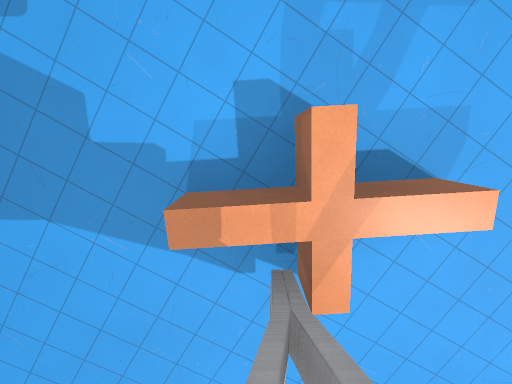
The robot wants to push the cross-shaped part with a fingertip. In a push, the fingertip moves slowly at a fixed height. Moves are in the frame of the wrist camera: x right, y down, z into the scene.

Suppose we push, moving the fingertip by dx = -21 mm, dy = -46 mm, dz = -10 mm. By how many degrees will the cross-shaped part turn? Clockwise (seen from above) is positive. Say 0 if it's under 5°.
24

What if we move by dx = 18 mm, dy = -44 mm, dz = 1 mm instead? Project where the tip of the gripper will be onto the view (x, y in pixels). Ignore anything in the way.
(318, 195)
